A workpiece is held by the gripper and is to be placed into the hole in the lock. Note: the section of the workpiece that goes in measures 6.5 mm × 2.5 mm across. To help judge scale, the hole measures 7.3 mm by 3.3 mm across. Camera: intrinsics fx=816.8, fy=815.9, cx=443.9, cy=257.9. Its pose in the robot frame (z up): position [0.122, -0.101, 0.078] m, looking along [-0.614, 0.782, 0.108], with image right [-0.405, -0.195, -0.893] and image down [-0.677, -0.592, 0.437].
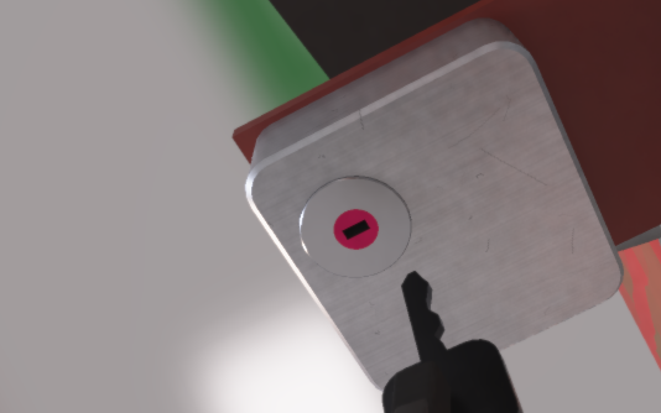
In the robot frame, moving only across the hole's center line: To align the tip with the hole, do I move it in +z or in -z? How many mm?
+z, 13.9 mm
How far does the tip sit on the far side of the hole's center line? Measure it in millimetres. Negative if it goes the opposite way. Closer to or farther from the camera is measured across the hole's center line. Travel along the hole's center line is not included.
-4.9
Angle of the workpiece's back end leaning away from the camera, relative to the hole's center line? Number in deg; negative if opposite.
10.3
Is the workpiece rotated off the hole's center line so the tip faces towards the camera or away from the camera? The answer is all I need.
towards
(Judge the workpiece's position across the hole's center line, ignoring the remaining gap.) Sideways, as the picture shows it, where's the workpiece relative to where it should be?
Too far right
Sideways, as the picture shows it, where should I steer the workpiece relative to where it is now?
Further left
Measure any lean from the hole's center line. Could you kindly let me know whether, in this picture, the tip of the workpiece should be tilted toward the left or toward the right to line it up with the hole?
The tip should be tilted toward the right.
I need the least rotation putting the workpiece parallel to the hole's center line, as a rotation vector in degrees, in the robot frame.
[0, 0, 11]
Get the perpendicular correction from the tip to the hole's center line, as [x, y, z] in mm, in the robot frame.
[0.3, 0.0, 13.9]
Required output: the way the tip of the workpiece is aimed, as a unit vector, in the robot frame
[0.02, 1.00, 0.00]
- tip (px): [413, 275]
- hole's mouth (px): [356, 229]
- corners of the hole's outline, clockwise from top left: [341, 230], [364, 219], [370, 228], [347, 239]
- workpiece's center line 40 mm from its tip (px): [448, 401]
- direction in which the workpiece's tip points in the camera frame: [-0.20, -0.60, 0.77]
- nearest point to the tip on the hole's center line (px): [360, 300]
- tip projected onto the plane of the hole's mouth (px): [401, 208]
